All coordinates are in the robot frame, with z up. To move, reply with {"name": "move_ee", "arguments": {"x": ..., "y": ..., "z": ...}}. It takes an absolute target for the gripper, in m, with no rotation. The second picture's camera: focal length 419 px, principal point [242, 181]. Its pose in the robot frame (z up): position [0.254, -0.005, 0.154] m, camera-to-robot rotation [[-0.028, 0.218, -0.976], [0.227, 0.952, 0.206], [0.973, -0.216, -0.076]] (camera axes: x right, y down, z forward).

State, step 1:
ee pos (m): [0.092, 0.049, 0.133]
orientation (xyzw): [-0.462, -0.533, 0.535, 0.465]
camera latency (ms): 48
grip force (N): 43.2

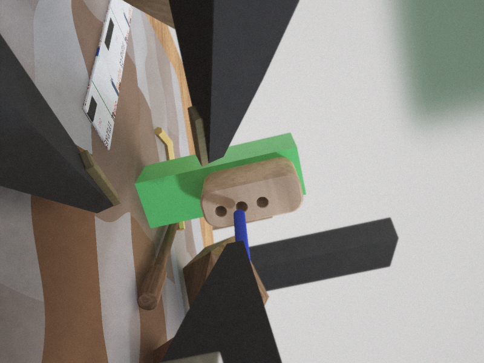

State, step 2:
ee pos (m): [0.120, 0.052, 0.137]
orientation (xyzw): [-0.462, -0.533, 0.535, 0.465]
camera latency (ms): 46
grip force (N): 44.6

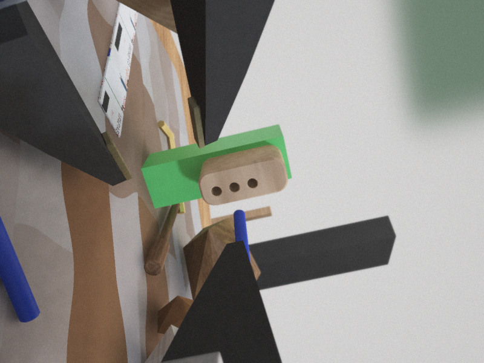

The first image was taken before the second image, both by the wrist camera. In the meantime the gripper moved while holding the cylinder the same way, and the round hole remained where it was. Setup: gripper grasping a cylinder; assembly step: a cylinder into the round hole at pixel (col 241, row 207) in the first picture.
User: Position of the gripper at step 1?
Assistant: [0.092, 0.049, 0.133]

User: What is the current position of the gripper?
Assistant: [0.120, 0.052, 0.137]
